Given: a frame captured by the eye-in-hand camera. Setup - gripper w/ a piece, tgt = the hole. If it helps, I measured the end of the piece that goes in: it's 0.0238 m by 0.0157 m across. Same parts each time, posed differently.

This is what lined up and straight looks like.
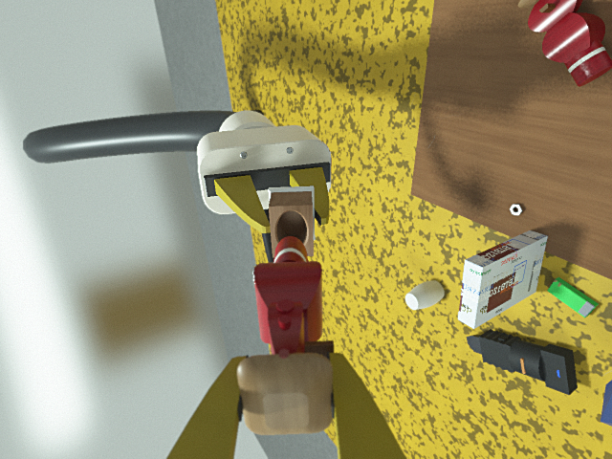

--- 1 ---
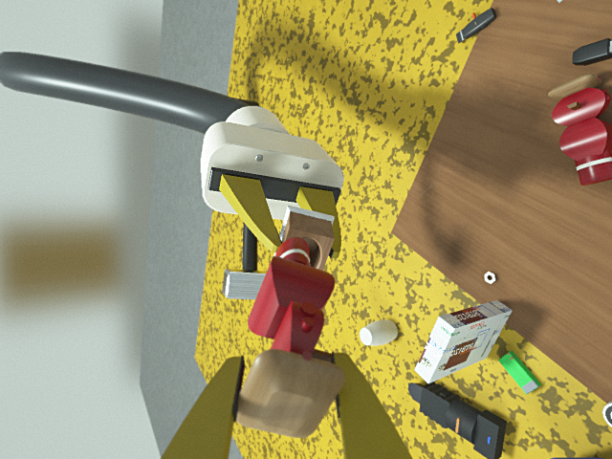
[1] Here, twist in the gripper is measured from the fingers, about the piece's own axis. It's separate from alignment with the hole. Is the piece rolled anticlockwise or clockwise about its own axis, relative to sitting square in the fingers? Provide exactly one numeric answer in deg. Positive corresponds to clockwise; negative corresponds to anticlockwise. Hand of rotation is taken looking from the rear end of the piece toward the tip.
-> 23
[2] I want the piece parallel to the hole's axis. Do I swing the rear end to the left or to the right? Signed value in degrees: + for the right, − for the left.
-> 0
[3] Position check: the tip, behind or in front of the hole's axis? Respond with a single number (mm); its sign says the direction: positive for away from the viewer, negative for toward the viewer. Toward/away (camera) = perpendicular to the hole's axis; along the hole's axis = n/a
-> -7
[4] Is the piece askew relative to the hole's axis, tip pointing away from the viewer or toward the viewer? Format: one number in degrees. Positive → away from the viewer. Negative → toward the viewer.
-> 0
